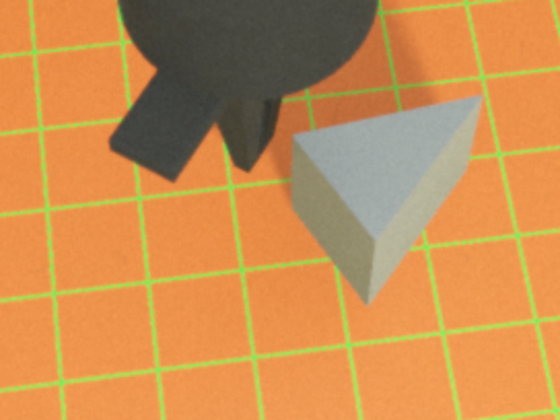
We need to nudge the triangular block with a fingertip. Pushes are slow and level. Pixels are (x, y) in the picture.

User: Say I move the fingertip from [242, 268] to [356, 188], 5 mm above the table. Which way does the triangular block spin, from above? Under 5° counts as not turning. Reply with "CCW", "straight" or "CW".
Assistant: CW
